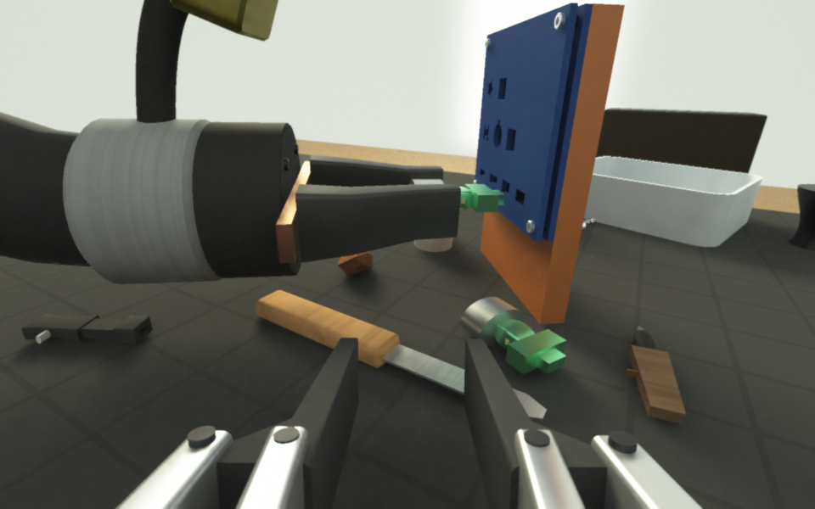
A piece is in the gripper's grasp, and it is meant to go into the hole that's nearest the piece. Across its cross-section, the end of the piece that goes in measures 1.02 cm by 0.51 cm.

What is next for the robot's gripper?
It's lined up and straight, so push it straight in.
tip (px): [501, 197]
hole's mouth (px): [520, 196]
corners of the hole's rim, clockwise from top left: [516, 188], [525, 193], [523, 205], [515, 199]
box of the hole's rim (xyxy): [515, 188, 525, 205]
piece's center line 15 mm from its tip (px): [472, 197]
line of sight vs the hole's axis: 67.1°
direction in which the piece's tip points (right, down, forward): [0.99, -0.03, 0.13]
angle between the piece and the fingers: 0.1°
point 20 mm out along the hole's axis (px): [481, 197]
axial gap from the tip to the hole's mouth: 9.7 mm
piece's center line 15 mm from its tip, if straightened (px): [472, 197]
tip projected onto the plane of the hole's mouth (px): [520, 197]
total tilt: 0.1°
